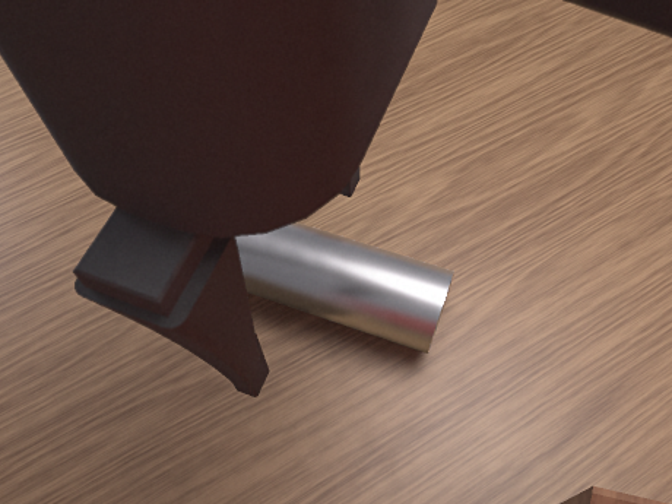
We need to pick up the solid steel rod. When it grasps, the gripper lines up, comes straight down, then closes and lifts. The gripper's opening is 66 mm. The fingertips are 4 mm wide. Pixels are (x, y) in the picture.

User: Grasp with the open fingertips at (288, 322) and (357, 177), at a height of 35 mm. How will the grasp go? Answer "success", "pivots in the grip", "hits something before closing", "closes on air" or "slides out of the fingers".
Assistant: closes on air
